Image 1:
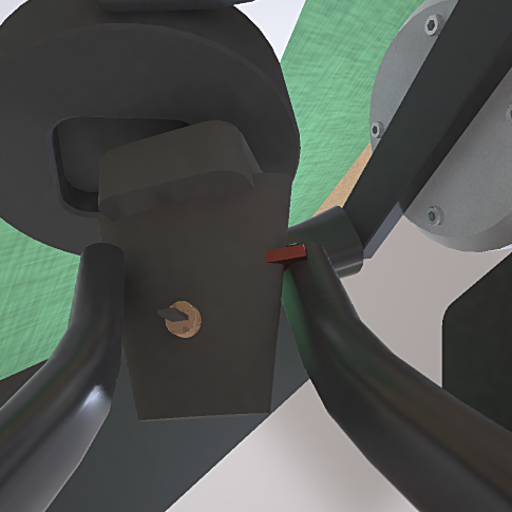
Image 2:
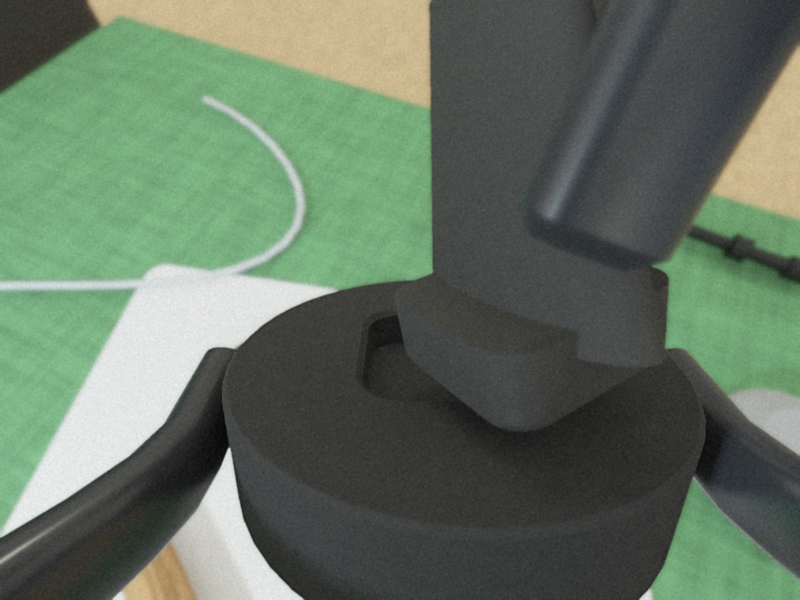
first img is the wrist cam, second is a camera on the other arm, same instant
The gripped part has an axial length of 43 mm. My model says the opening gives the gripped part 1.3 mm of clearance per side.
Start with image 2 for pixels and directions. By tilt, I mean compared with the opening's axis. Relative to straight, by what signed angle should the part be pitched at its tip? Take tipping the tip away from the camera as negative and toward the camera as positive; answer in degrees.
+4°

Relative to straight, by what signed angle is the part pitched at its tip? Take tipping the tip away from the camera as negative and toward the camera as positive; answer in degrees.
-4°

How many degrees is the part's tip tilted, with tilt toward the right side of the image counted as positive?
11°

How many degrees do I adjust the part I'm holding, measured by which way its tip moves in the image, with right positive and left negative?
-11°

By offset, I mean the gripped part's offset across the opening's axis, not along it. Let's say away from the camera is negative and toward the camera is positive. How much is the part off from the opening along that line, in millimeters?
+9.6 mm

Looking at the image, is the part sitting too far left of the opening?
No

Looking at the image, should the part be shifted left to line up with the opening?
Yes

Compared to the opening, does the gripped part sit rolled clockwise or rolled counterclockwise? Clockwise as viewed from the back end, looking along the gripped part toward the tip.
Counterclockwise

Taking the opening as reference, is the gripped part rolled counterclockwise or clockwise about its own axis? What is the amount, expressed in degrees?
28° counterclockwise

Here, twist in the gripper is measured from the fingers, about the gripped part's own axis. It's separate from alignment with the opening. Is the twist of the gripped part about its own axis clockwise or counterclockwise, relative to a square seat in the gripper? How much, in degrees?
26° counterclockwise
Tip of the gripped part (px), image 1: [186, 169]
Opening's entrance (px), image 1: [126, 174]
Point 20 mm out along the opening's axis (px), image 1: [122, 255]
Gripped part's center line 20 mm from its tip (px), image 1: [192, 268]
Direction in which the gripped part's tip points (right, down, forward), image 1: [-0.03, -0.88, 0.47]
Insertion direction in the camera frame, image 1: [-0.02, -0.77, 0.64]
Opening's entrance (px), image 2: [454, 345]
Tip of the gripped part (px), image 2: [524, 351]
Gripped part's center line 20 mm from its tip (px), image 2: [511, 207]
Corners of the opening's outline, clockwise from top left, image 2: [370, 310], [520, 310], [577, 397], [359, 396]
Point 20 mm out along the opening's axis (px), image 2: [462, 225]
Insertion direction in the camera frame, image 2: [-0.01, 0.93, 0.37]
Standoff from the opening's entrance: 5.3 mm
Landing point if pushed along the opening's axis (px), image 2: [520, 384]
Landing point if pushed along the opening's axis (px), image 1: [184, 149]

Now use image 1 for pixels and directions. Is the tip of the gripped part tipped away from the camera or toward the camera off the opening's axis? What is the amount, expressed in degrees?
11° toward
